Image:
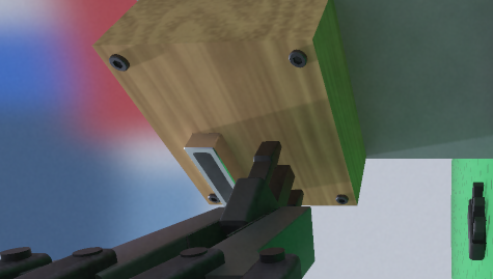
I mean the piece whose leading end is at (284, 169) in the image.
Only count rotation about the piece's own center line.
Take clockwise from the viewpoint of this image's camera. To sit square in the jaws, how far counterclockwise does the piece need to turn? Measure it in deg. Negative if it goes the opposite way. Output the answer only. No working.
-1
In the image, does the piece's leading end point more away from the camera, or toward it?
away
